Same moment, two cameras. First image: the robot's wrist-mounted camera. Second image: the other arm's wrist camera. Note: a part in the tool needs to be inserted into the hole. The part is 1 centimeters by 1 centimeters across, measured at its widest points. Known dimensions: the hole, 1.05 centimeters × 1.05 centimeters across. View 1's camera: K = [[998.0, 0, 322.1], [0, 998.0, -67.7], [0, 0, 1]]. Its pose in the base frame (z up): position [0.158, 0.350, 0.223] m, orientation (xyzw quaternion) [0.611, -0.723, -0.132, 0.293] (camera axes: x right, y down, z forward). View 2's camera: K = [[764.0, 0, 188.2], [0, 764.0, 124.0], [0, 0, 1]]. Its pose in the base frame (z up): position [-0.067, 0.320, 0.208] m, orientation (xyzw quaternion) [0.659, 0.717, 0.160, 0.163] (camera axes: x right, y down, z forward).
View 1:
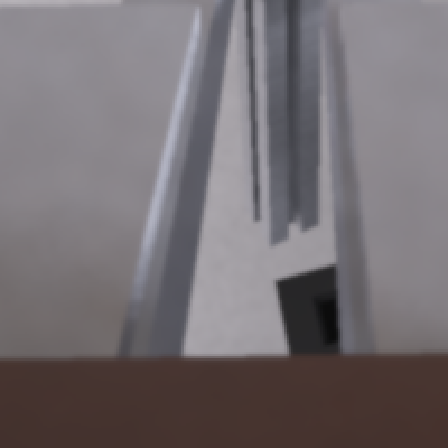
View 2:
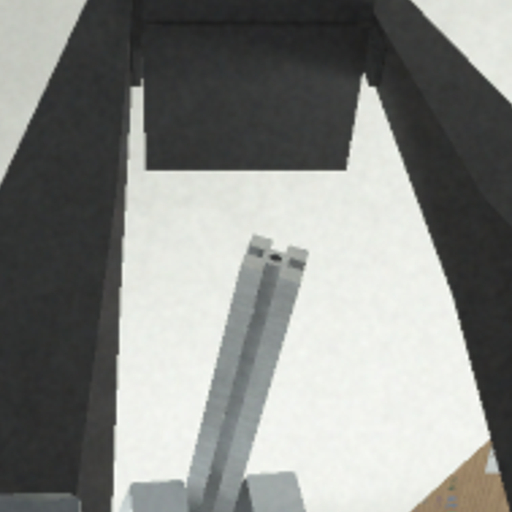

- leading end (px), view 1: (281, 216)
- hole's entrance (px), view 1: (348, 312)
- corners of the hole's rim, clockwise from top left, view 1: (318, 299), (367, 285), (379, 325), (328, 340)
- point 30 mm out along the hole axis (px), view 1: (322, 201)
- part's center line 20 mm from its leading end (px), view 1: (280, 141)
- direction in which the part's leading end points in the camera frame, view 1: [-0.01, 0.82, 0.58]
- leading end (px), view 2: (275, 257)
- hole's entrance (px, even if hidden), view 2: (237, 114)
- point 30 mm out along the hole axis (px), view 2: (228, 265)
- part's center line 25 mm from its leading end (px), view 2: (245, 370)
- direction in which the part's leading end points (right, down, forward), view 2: [0.17, -0.89, -0.43]
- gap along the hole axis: 28.8 mm
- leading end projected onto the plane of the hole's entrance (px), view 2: (292, 113)
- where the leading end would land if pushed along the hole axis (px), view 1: (309, 321)
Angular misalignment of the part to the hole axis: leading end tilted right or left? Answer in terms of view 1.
left
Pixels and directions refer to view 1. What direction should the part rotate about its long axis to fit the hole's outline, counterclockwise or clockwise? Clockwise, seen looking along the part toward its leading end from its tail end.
clockwise
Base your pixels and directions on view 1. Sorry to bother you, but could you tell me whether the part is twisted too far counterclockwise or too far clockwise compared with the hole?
Counterclockwise
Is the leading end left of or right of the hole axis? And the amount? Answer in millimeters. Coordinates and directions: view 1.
7.9 mm left
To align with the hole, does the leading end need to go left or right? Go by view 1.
right
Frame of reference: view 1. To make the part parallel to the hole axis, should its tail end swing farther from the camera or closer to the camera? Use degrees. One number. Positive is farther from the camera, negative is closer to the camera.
+8
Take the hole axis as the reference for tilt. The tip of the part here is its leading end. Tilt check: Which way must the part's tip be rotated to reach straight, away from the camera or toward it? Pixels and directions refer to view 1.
The tip must be rotated 8° toward the camera.
